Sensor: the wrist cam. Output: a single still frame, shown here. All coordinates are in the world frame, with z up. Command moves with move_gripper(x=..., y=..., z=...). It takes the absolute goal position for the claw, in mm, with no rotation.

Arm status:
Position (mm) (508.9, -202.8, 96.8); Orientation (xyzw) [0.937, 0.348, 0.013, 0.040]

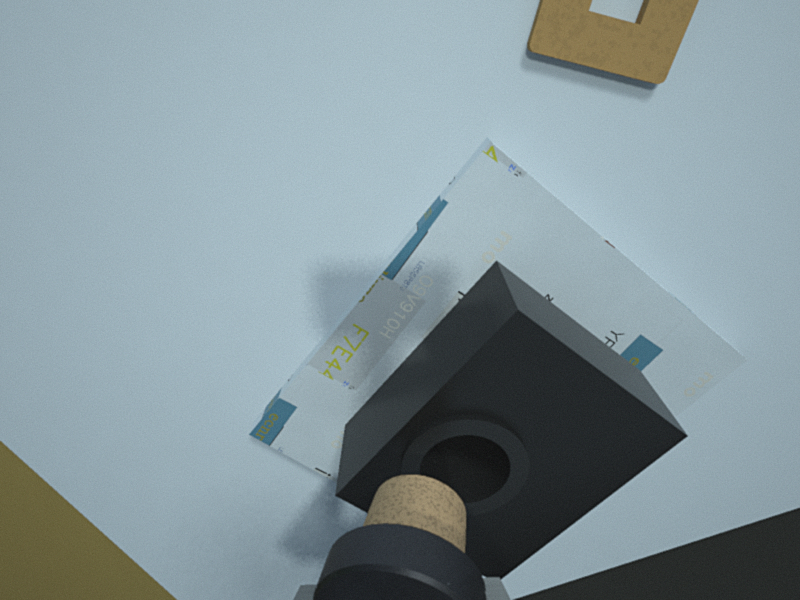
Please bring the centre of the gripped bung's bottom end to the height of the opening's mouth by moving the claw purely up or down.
move_gripper(x=508.9, y=-202.8, z=75.8)

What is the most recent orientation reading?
[0.937, 0.348, 0.013, 0.040]
